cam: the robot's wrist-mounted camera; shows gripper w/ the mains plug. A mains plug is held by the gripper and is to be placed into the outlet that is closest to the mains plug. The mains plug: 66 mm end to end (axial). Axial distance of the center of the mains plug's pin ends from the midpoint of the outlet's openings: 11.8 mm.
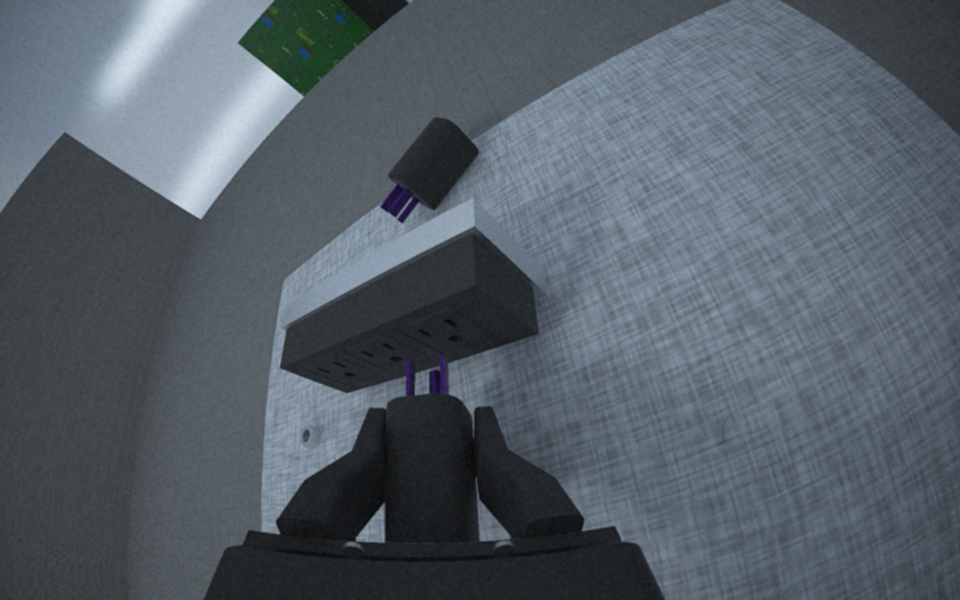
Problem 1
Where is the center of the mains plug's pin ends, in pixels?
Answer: [431, 365]
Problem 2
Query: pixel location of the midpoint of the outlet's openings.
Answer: [446, 333]
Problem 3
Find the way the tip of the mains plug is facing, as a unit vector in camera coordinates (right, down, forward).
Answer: [-0.06, -0.83, 0.56]
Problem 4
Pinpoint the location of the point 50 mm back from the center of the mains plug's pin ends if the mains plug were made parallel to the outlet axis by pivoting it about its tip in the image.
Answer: [432, 499]
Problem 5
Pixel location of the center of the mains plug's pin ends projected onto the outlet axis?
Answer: [446, 361]
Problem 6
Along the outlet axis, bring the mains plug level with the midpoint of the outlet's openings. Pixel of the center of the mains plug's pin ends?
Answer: [431, 337]
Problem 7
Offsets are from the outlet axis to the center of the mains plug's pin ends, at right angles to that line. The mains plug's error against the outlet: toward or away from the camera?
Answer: Away
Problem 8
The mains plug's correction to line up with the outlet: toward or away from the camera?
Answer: Toward
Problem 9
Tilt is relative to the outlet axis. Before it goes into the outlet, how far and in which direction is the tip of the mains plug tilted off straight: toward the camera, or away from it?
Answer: 3° away from the camera
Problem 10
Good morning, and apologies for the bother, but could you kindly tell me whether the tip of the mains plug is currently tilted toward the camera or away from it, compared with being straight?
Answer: Away
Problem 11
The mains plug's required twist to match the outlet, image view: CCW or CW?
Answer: CCW
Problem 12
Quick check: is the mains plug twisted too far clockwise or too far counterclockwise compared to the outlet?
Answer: clockwise
